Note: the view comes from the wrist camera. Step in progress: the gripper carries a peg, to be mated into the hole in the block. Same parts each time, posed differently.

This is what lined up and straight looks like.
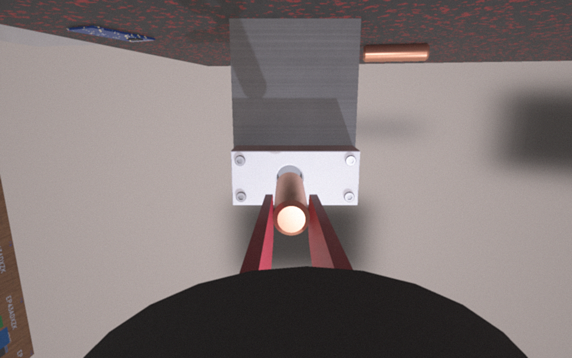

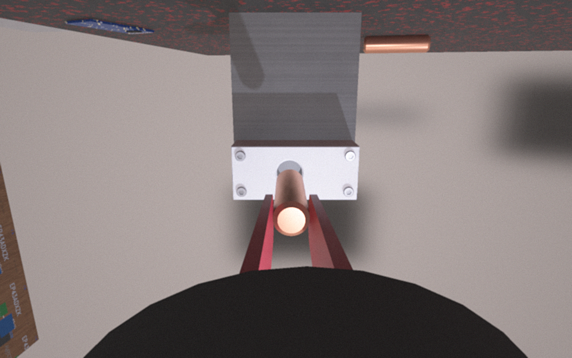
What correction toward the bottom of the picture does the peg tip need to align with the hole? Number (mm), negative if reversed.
0
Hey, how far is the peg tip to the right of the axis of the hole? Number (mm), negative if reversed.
0
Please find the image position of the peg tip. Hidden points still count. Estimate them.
(289, 181)
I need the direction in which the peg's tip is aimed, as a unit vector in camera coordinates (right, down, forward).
[0.00, -0.27, 0.96]

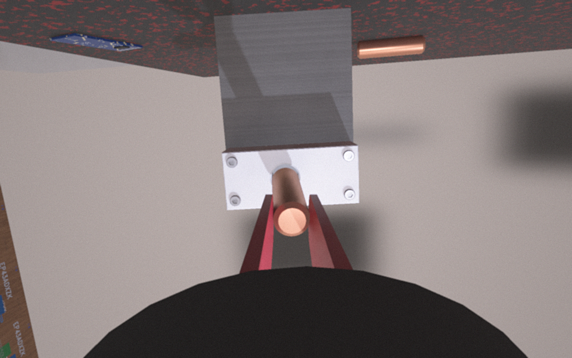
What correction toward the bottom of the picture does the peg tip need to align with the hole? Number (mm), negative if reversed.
0
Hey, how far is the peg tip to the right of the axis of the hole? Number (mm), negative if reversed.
0
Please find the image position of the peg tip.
(285, 179)
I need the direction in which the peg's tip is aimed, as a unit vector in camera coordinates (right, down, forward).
[-0.05, -0.29, 0.96]

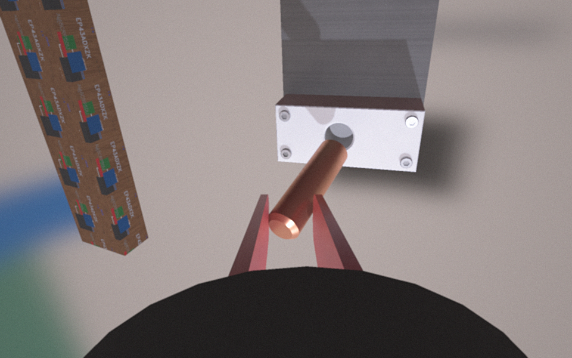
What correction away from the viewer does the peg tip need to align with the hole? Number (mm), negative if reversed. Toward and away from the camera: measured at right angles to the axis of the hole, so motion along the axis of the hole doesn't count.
-2
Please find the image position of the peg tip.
(335, 149)
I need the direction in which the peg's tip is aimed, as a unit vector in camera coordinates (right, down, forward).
[0.48, -0.63, 0.61]

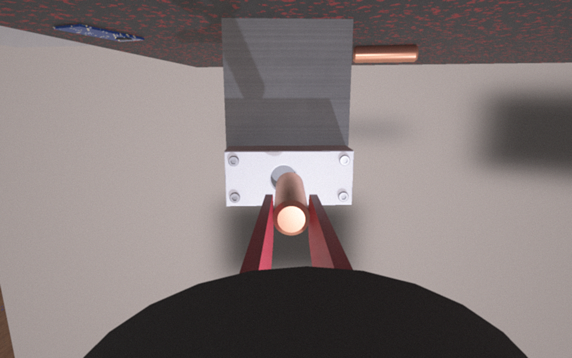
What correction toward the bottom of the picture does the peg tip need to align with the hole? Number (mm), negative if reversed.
0
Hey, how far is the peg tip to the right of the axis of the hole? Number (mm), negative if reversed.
3
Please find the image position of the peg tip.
(289, 184)
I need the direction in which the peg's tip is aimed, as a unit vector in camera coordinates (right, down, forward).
[0.00, -0.23, 0.97]
